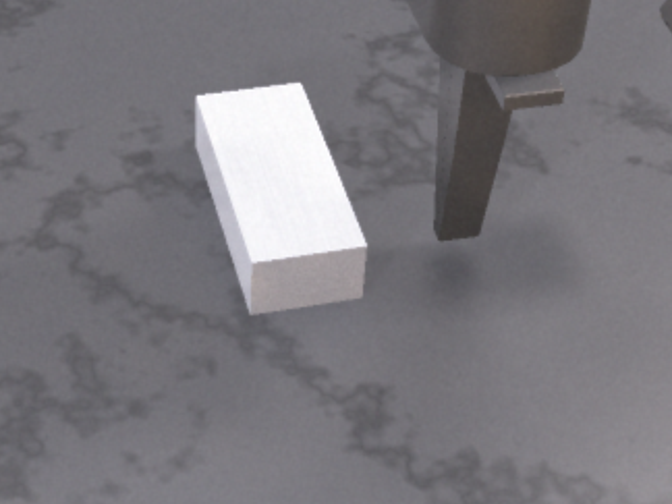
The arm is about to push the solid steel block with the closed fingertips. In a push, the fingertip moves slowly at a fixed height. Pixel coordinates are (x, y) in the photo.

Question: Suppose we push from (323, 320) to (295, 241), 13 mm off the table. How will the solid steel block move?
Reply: It slides along with almost no turn.
